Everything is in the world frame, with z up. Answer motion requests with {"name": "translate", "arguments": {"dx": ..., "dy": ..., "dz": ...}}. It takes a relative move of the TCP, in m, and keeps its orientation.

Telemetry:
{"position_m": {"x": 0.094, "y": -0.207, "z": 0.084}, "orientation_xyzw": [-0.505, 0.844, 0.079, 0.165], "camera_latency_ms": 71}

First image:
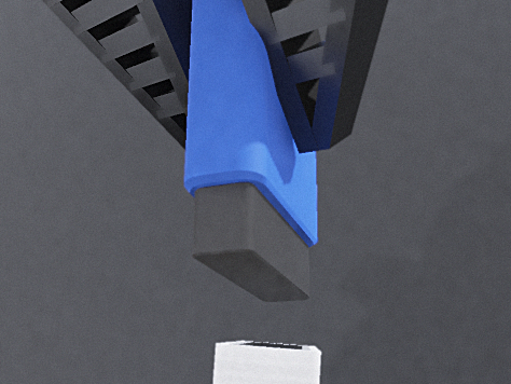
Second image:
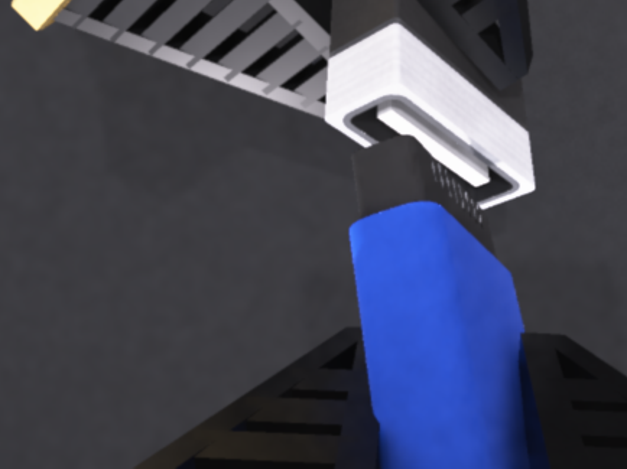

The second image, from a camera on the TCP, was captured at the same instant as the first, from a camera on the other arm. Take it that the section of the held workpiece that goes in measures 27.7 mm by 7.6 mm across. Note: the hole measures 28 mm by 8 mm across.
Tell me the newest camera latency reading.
71 ms
